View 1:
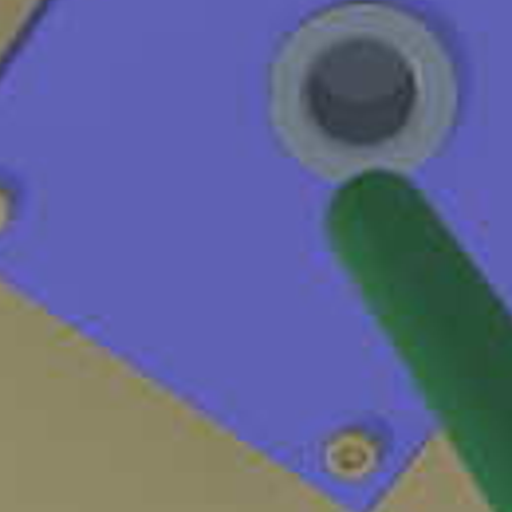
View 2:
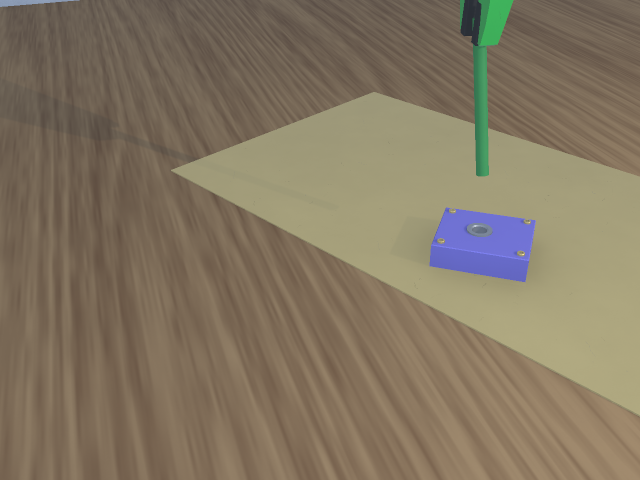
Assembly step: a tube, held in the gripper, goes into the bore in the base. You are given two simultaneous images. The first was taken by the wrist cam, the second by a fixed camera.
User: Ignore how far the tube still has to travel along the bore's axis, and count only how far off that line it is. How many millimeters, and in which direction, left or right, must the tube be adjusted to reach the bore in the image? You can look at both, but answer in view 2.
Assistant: 2.2 mm, right
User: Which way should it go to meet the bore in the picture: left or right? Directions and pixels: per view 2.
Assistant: Right
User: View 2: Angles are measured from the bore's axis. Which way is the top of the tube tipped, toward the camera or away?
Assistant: away
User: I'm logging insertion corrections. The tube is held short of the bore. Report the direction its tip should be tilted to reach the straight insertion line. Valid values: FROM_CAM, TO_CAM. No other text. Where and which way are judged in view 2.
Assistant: FROM_CAM
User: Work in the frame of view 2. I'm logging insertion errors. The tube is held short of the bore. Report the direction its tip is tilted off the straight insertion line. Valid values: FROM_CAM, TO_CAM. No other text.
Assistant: TO_CAM
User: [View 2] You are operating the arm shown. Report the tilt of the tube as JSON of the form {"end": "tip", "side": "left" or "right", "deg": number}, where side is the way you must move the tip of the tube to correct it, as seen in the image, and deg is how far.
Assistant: {"end": "tip", "side": "left", "deg": 7}
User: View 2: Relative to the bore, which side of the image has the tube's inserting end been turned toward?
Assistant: Right
